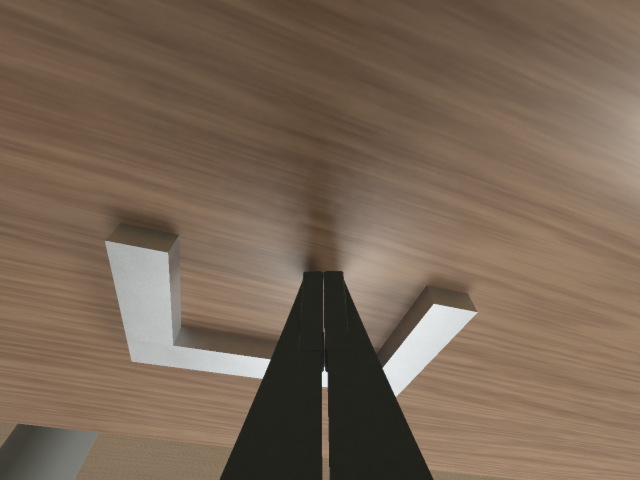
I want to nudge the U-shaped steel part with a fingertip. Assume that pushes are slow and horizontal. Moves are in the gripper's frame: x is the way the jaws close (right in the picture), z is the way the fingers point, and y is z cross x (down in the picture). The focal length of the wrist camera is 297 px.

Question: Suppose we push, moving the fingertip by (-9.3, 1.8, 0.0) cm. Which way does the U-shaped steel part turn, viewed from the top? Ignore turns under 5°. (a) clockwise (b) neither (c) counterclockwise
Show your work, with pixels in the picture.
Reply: The push goes from (323, 283) to (111, 313).
In the picture, it goes mostly left.
The center of mass is at (285, 343).
The push's line passes above the center of mass.
Pushing left, above the center of mass, turns it counterclockwise.
Answer: c

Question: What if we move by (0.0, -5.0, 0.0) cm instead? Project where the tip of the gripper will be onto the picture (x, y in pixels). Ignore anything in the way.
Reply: (321, 165)
